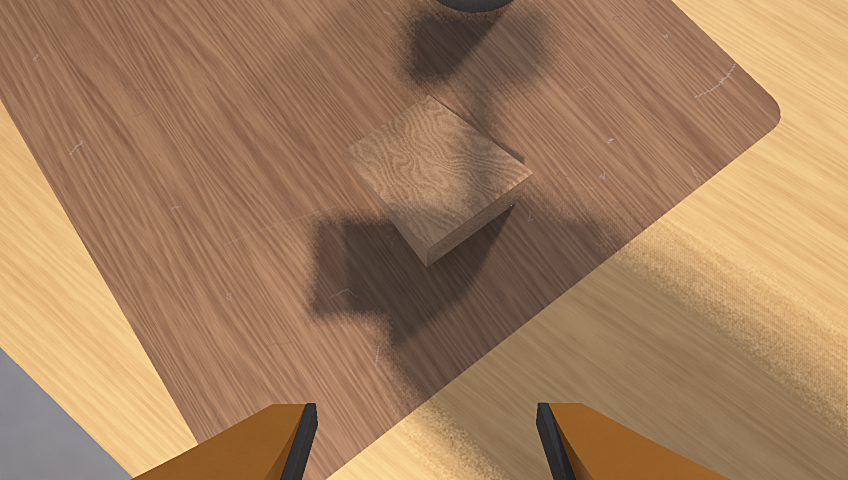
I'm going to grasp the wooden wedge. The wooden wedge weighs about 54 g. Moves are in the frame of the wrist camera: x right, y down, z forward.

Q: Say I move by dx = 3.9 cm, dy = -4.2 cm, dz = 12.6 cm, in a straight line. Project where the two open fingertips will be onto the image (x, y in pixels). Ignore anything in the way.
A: [452, 236] and [553, 236]

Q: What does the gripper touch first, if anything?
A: The wooden wedge
